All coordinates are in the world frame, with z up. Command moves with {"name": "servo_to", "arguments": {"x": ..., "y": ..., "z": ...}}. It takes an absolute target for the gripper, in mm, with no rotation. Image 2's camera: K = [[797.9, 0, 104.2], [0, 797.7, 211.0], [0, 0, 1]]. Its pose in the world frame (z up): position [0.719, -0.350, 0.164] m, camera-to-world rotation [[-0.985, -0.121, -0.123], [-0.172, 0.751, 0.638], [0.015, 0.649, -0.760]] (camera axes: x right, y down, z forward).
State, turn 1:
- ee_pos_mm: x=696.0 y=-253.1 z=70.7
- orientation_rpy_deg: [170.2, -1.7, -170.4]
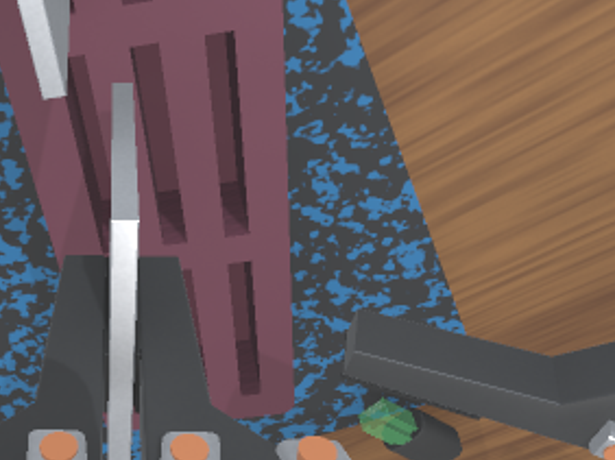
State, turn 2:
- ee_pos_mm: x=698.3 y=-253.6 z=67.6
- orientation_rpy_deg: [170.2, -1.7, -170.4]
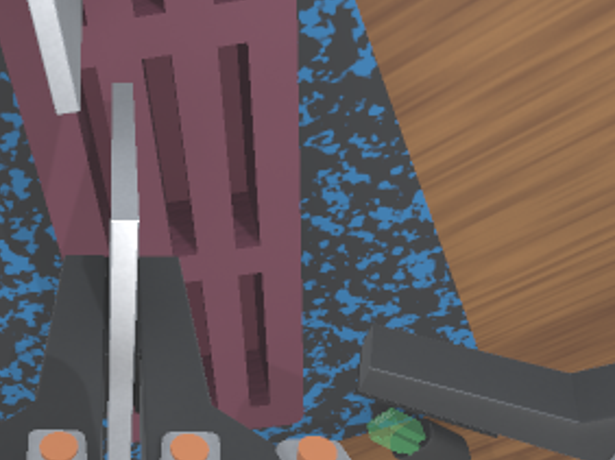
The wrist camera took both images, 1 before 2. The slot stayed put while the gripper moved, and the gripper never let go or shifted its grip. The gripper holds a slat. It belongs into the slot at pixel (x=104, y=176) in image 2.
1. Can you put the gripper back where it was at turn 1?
{"name": "servo_to", "arguments": {"x": 696.0, "y": -253.1, "z": 70.7}}
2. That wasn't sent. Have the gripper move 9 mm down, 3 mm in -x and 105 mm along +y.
{"name": "servo_to", "arguments": {"x": 695.3, "y": -148.6, "z": 58.6}}
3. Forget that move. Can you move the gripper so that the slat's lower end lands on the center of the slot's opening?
{"name": "servo_to", "arguments": {"x": 701.0, "y": -251.9, "z": 57.9}}
